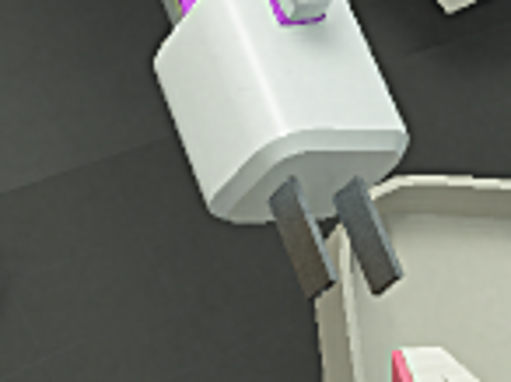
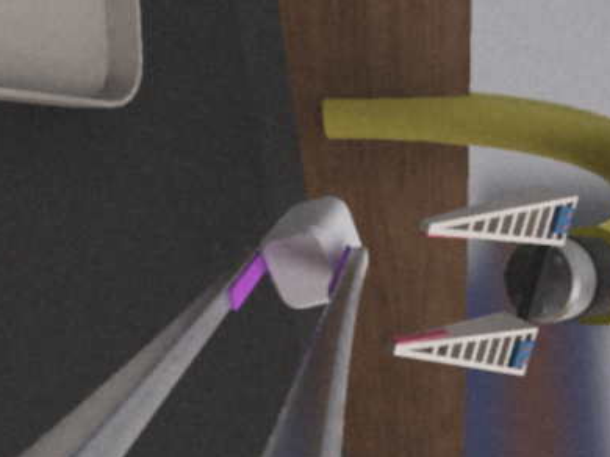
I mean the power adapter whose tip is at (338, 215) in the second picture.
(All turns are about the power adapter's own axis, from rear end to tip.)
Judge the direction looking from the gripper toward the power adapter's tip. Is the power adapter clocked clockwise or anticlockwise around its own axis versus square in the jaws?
anticlockwise
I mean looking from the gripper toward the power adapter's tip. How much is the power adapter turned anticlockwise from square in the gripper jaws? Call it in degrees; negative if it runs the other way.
16
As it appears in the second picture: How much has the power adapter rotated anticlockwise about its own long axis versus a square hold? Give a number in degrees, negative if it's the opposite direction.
16
